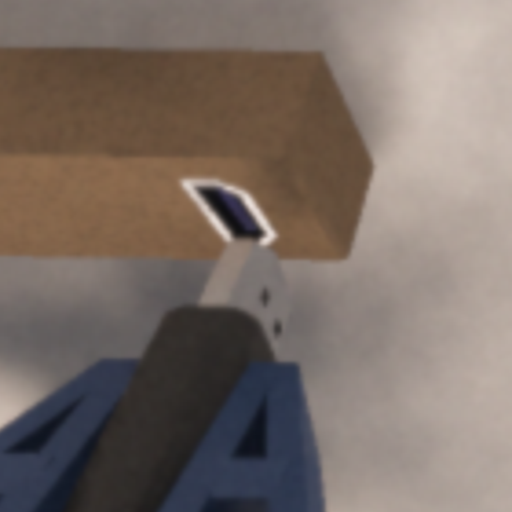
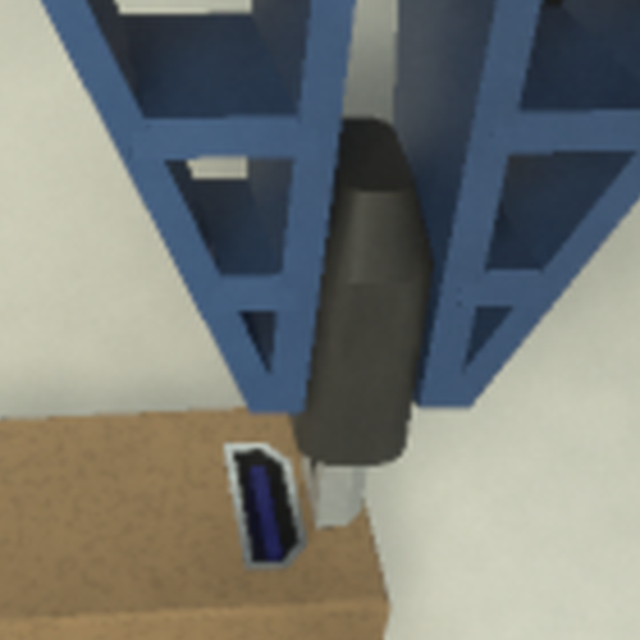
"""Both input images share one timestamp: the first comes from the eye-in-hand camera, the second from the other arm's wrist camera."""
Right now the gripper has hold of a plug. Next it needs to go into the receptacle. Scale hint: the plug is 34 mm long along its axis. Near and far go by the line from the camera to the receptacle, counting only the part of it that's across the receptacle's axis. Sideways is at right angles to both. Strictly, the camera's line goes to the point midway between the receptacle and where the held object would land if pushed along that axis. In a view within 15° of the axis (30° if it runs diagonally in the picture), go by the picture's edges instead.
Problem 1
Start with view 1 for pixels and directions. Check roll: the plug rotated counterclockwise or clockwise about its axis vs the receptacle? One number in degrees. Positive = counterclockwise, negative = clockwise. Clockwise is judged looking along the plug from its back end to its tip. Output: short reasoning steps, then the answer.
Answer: Across its tip, its midline runs from [245, 275] to [286, 276]
Matched to the receptacle, that would run from [245, 276] to [286, 276]
So it's rolled about 2° clockwise
So: -2
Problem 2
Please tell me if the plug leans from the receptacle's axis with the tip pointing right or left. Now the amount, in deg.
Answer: right, 4 degrees
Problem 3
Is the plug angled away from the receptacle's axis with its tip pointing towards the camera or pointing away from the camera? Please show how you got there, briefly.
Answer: Tip at [265, 276]
10 mm back along its center line: [227, 365]
If it were straight, that would be at [232, 372]
The difference has a component of 5.0 px towards the camera
At about 3.17 px/mm, that's 5.0 / 3.17 = 1.6 mm
Its back end leans asin(1.6 / 10) = 9° that way, so its tip points away from the camera
So: away
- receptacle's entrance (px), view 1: [234, 214]
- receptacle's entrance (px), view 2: [266, 503]
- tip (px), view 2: [328, 479]
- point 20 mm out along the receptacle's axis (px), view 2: [286, 357]
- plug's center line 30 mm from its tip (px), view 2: [361, 195]
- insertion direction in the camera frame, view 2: [0.00, 0.66, 0.75]
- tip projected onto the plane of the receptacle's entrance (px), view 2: [321, 520]
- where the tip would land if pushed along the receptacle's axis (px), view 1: [283, 224]
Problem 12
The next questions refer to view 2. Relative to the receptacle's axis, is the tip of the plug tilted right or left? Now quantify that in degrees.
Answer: right, 2 degrees
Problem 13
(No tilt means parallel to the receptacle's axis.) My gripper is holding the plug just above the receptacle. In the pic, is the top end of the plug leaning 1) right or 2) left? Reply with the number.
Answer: 2
